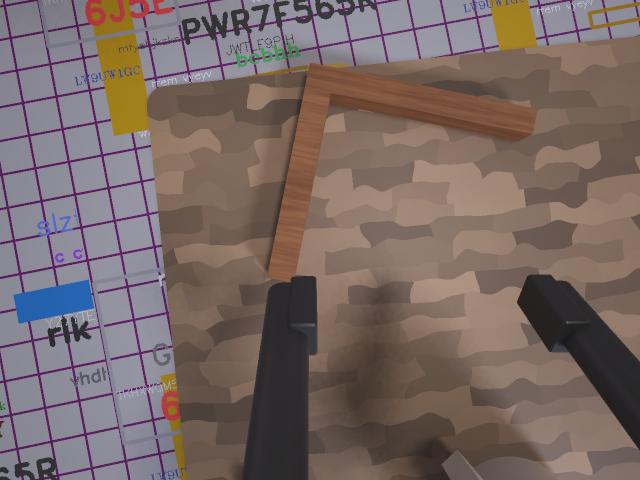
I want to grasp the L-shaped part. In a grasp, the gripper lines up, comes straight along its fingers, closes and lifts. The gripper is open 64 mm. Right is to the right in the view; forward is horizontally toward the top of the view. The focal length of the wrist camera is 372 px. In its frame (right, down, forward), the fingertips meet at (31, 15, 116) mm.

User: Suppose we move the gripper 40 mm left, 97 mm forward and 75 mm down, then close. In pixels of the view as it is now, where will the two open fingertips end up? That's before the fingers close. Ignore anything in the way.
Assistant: (236, 85) and (360, 86)

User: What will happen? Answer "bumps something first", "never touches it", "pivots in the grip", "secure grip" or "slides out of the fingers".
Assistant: never touches it

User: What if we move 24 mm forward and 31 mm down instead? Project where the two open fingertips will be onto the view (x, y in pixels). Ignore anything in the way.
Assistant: (315, 219) and (476, 219)

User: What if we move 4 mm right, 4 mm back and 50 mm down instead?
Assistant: (324, 286) and (467, 285)

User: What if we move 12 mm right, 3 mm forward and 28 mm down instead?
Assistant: (346, 274) and (510, 272)

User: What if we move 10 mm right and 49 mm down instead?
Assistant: (337, 278) and (481, 277)
